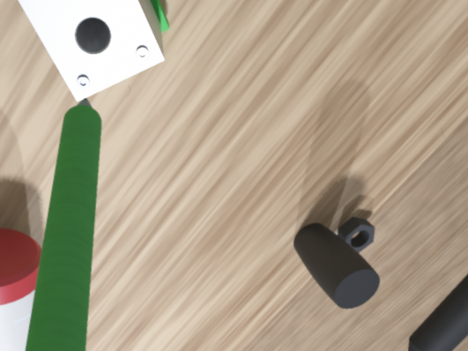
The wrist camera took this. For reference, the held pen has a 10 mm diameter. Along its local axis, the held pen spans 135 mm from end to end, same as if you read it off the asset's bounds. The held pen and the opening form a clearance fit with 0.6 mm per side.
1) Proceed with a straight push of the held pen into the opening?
Yes. It's lined up and straight, so slide it straight in.
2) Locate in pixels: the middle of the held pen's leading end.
[85, 99]
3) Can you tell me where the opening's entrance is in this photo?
[92, 36]
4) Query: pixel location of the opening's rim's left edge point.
[75, 33]
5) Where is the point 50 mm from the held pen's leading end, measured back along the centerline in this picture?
[72, 210]
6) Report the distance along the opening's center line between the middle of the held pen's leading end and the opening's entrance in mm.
43.8 mm
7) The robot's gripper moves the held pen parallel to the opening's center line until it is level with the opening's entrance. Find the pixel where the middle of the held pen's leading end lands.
[92, 35]
